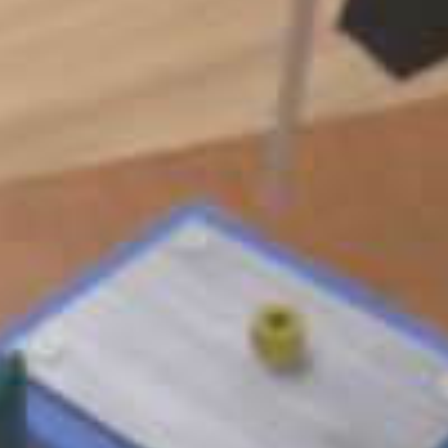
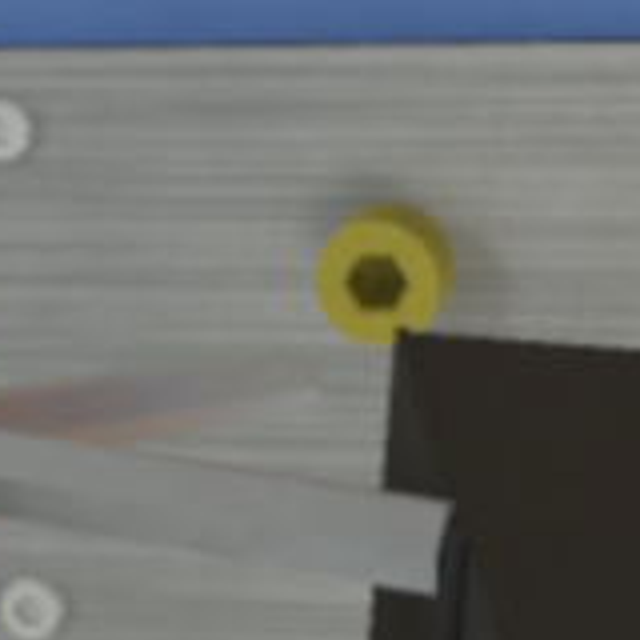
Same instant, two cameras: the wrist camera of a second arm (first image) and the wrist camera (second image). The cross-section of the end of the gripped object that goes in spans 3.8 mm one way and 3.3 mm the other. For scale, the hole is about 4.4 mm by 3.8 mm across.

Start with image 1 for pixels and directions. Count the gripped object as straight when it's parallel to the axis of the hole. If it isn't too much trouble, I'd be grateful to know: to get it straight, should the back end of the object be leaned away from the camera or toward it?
Toward
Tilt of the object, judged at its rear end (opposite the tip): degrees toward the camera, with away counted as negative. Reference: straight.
-11°
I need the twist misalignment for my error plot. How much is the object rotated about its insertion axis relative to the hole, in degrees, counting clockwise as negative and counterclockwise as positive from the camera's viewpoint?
-8°
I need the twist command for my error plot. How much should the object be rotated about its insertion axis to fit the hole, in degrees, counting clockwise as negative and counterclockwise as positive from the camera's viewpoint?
8°
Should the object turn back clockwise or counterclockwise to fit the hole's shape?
counterclockwise
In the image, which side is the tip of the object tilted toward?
Left
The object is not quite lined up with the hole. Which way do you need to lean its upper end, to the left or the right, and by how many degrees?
To the left, 9°
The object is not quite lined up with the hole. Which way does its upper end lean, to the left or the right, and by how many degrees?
To the right, 9°
